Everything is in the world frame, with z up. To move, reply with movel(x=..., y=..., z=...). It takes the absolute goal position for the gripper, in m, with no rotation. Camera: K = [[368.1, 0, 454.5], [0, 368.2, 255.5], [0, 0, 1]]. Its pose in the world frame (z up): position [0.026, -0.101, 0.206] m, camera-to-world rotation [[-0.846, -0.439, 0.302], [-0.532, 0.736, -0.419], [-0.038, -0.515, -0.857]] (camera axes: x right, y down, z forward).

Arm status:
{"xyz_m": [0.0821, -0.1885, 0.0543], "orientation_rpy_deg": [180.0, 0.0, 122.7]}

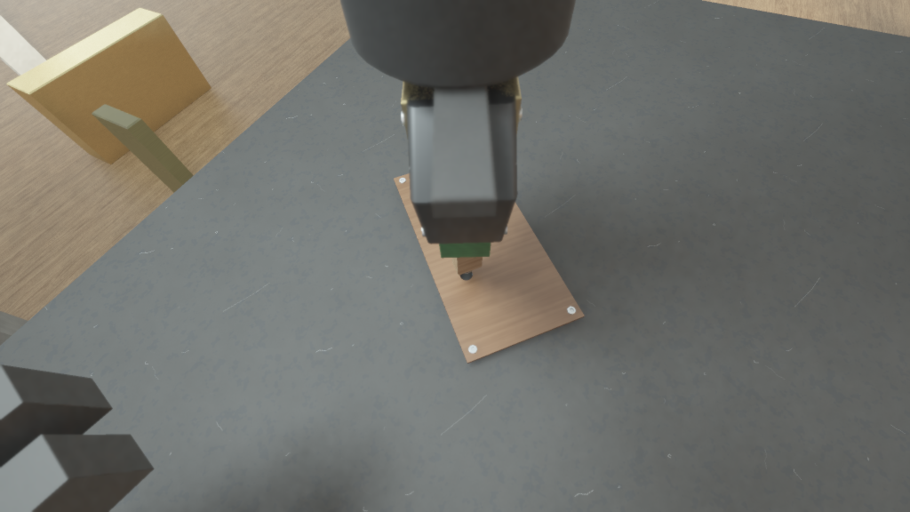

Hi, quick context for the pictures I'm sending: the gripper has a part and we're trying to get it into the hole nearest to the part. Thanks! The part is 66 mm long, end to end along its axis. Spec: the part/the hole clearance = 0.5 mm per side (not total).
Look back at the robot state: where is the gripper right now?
[0.0821, -0.1885, 0.0543]

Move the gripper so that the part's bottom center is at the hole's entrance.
movel(x=0.0820, y=-0.1873, z=0.0481)

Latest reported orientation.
[180.0, 0.0, 122.7]
